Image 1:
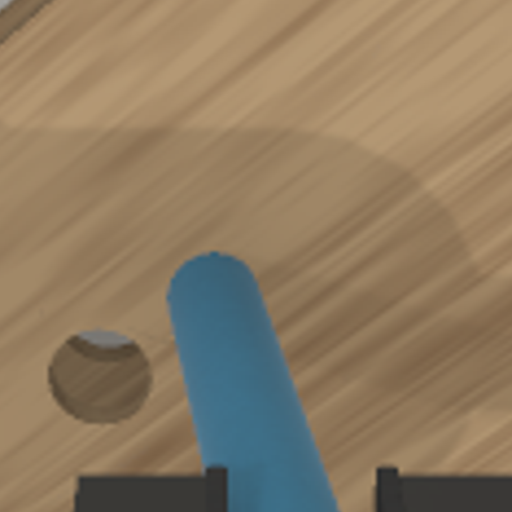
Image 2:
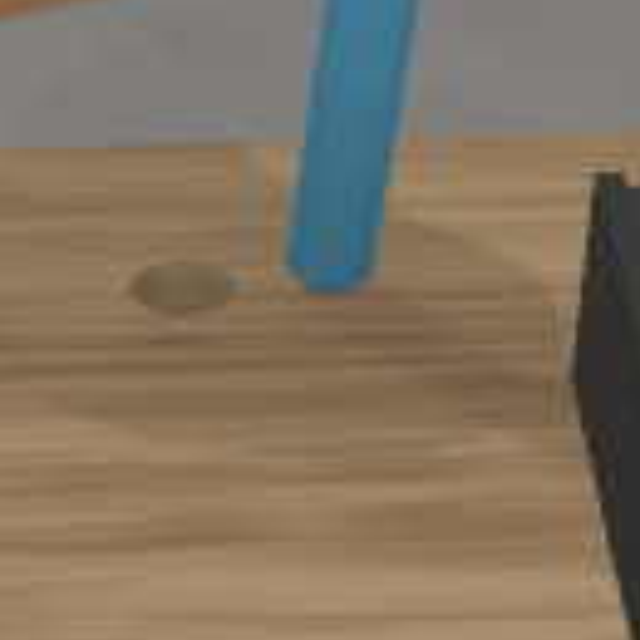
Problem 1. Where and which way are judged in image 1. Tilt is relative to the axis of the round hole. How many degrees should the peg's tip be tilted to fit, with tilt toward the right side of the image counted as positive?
5°

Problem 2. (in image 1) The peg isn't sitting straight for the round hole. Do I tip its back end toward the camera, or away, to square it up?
Away

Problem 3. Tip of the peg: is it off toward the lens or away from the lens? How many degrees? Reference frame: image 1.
Away from the lens, 3°

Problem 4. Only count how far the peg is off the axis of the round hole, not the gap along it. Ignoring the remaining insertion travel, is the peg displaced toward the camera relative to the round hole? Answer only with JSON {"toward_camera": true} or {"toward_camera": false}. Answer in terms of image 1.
{"toward_camera": true}

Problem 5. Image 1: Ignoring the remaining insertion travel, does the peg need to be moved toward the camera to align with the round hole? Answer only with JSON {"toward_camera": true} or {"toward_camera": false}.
{"toward_camera": false}

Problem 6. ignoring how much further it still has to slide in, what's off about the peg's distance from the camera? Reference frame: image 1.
it's too close

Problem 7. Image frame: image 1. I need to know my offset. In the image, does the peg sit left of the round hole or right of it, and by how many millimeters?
Right of it, 9.7 mm
